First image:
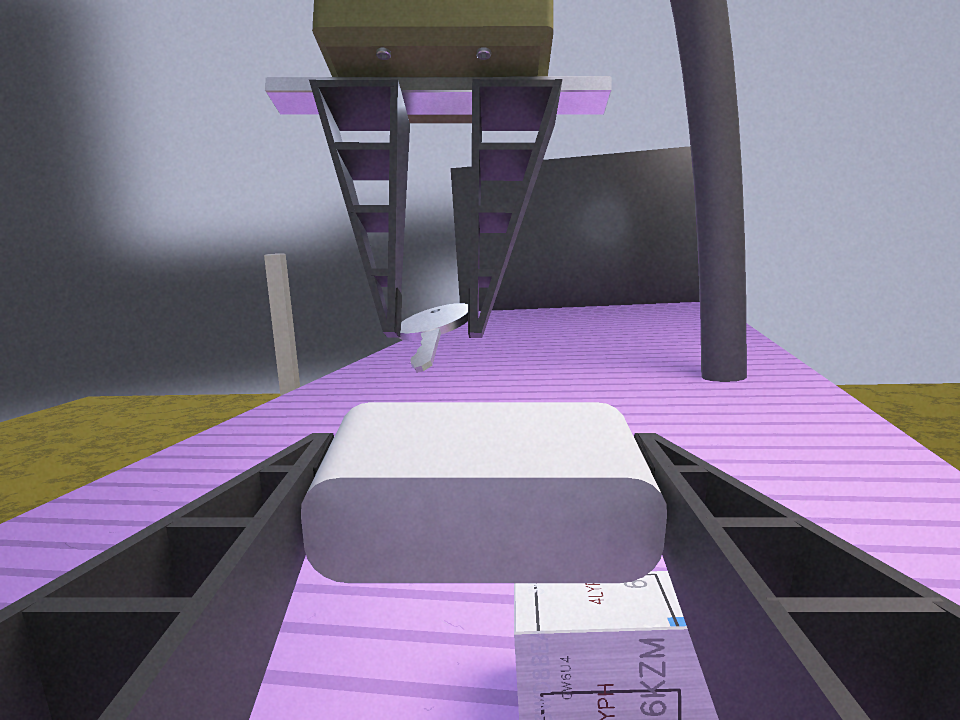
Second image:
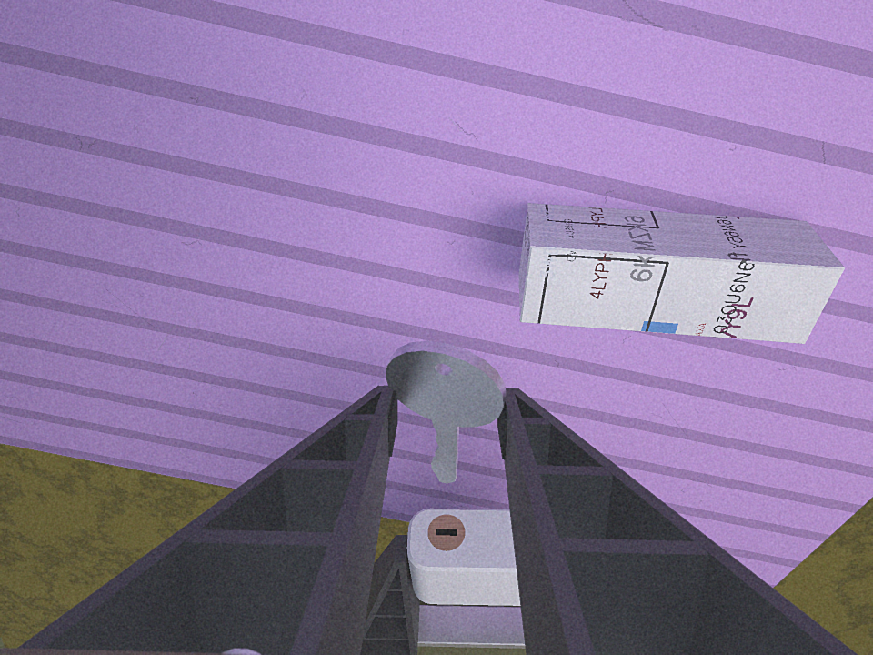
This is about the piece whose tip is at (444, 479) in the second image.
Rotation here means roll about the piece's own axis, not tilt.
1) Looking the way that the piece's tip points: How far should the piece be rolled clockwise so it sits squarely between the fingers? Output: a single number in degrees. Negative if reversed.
-15
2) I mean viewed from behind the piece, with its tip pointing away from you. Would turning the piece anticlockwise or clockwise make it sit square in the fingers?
Anticlockwise
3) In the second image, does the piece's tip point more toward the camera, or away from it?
Away
